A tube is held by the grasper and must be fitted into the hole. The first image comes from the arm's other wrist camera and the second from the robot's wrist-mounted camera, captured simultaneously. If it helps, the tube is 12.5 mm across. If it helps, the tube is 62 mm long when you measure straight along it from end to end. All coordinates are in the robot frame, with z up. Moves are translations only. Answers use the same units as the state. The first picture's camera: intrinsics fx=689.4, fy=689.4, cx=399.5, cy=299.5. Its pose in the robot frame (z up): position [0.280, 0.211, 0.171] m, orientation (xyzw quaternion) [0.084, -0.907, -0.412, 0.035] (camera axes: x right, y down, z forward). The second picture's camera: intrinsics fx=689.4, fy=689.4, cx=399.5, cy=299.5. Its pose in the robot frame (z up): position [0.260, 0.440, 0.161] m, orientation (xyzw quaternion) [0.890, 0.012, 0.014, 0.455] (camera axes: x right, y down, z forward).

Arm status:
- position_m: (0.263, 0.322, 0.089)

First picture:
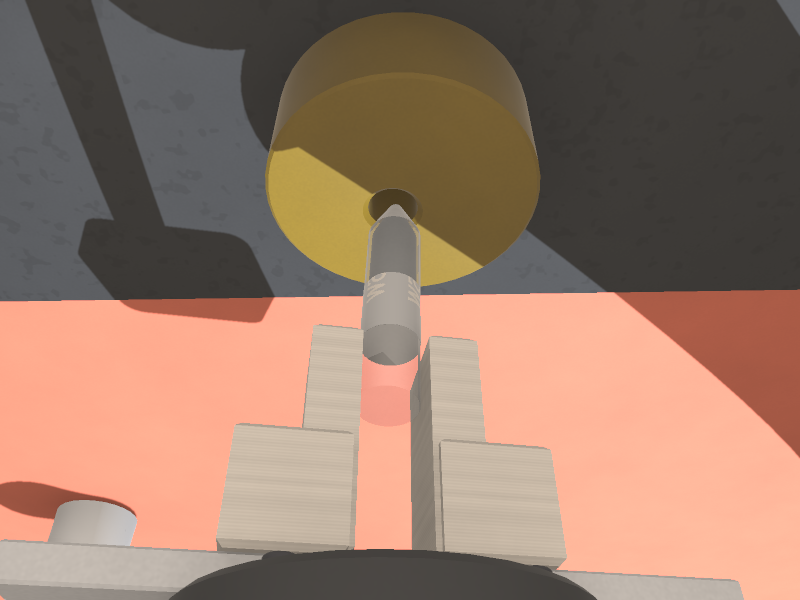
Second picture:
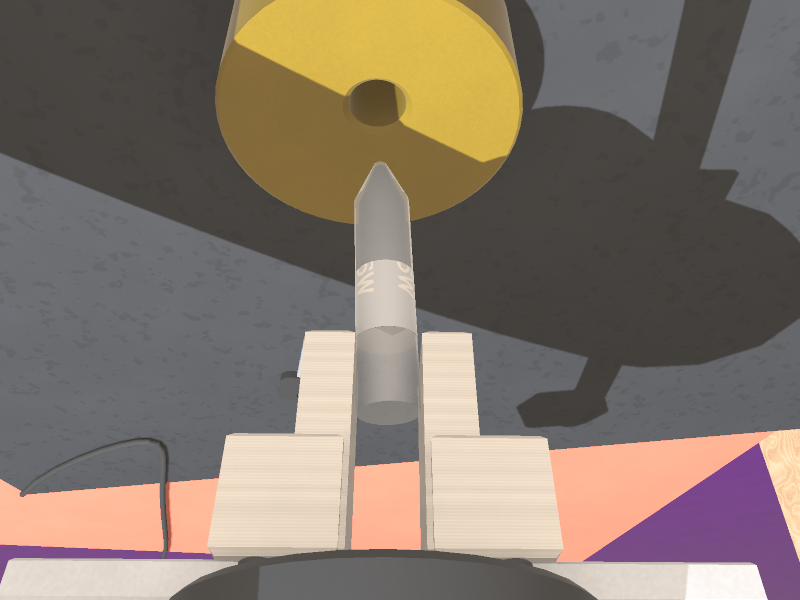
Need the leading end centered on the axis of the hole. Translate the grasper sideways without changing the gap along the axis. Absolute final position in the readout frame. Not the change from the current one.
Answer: (0.262, 0.331, 0.089)
